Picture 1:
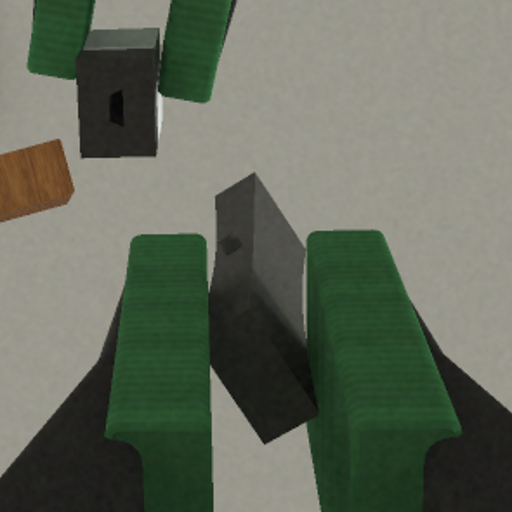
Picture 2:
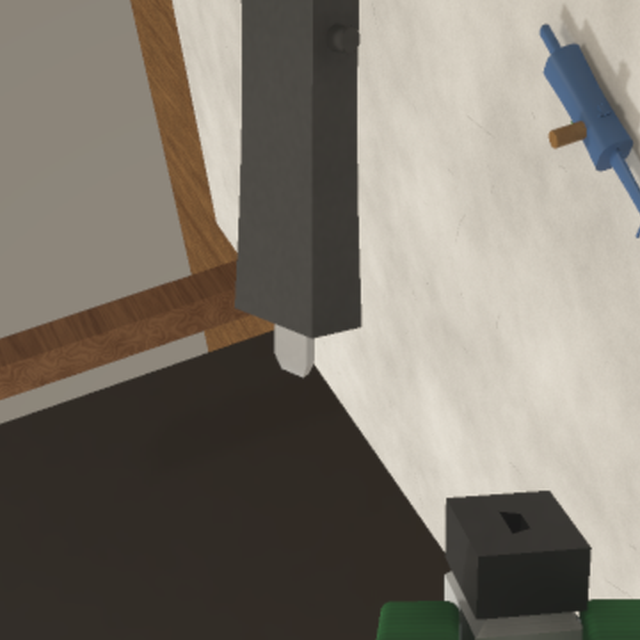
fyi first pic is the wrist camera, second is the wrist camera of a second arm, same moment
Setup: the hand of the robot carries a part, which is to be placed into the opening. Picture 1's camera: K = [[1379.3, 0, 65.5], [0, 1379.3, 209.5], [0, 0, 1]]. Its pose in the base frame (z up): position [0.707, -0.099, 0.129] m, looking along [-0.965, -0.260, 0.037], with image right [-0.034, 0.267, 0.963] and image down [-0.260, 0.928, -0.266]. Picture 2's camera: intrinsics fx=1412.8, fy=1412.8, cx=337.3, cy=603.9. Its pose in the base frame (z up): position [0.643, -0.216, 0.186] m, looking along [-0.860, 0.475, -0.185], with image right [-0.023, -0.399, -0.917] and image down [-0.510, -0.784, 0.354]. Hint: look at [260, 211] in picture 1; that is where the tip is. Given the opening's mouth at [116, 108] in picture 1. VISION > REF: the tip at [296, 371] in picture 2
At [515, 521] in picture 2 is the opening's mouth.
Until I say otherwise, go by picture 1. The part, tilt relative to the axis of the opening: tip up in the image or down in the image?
Down
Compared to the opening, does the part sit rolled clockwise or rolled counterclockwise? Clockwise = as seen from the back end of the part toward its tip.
Counterclockwise
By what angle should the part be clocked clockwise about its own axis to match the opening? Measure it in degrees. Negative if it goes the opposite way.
32
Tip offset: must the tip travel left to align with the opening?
Yes
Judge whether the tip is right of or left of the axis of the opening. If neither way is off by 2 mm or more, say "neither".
Right
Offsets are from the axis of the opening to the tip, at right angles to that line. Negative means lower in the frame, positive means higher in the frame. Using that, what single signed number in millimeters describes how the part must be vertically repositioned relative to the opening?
+10 mm
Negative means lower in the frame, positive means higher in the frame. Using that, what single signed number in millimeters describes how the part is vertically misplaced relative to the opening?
-10 mm
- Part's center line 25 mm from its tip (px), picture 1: [259, 274]
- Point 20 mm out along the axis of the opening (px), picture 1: [104, 146]
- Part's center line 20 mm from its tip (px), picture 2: [298, 145]
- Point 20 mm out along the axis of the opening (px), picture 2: [524, 302]
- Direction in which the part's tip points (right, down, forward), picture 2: [-0.02, 0.88, 0.47]
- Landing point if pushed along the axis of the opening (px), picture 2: [301, 491]
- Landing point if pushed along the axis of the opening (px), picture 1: [257, 184]
